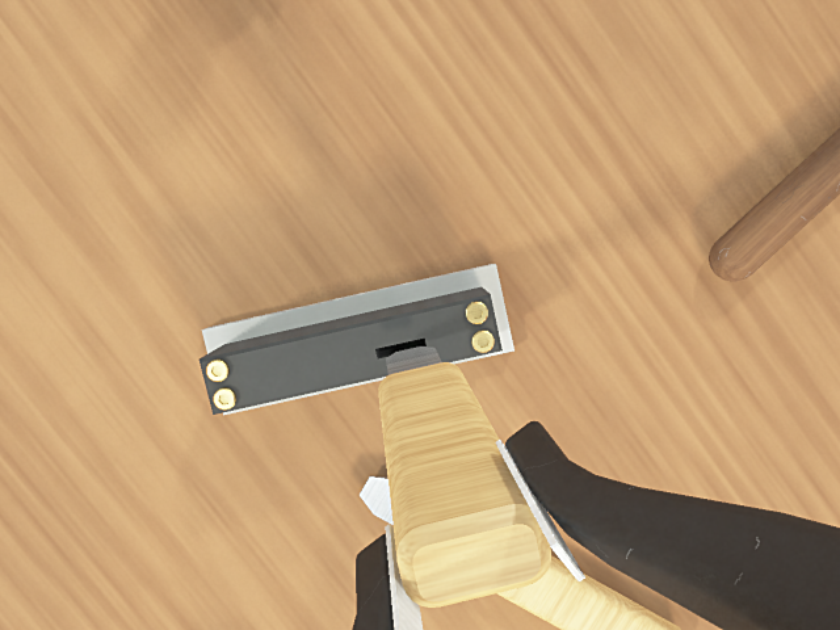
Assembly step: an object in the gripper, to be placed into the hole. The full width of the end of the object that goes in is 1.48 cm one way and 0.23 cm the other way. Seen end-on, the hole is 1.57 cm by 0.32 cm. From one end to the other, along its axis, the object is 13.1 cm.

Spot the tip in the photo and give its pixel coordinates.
[409, 350]

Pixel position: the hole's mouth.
[401, 348]

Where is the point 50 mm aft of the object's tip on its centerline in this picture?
[423, 396]

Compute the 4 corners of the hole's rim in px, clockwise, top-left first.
[375, 348], [424, 337], [427, 348], [377, 359]

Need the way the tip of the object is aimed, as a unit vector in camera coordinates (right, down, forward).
[-0.08, -0.17, 0.98]

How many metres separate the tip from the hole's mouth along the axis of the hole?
Can't tell exactly from nearly end-on: roughly 0.0000 to 0.0250 m. A side view would help.

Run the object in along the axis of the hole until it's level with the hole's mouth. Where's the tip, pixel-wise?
[409, 347]

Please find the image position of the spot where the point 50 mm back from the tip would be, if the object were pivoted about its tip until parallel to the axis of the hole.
[407, 383]

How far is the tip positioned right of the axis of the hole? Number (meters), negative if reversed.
0.0026

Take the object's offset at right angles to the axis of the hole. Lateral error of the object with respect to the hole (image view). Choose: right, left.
Right

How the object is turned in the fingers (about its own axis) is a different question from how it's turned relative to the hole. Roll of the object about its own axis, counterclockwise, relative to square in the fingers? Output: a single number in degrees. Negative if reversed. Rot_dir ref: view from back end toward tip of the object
-26

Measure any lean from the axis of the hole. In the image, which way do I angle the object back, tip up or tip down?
Tip down

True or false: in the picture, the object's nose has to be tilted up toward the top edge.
False

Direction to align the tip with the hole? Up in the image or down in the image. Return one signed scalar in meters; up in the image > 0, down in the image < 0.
-0.0002

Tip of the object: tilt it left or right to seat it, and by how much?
Right by 5°

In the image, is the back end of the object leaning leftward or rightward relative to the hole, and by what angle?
Rightward, 5°

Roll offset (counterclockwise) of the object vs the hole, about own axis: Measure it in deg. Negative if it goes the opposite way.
-1
